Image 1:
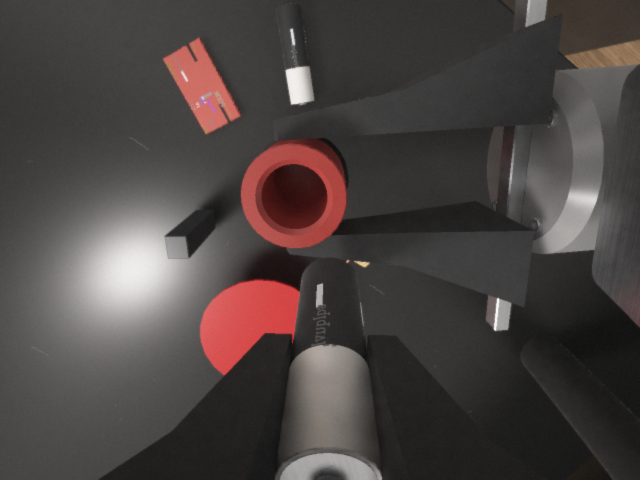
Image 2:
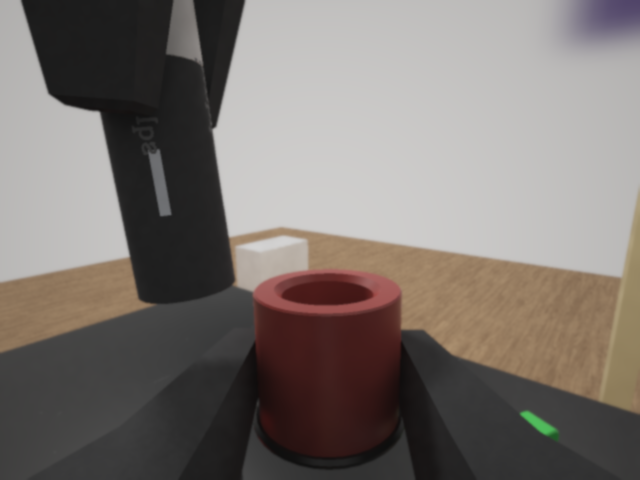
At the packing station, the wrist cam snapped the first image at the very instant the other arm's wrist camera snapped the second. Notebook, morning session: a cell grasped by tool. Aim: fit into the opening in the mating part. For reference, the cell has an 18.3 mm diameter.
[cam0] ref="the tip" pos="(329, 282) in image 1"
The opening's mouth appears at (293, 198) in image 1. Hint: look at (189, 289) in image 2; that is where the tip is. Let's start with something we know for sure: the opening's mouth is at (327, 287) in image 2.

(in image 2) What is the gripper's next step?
Swing the cell's tail end 5 degrees right, pivoting on its tip. Shift the cell 29 mm right and 4 mm away from the camera. Then push it straight in.
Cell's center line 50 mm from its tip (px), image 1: (329, 410)
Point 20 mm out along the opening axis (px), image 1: (286, 217)
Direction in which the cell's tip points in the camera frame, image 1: [0.02, -0.44, 0.90]
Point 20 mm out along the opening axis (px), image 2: (326, 196)
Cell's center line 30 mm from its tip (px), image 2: (161, 132)
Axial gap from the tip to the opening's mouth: 3 mm
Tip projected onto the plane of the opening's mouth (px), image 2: (190, 302)
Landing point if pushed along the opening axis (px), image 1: (329, 278)
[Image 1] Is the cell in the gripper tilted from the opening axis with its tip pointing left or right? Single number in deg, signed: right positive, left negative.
-1
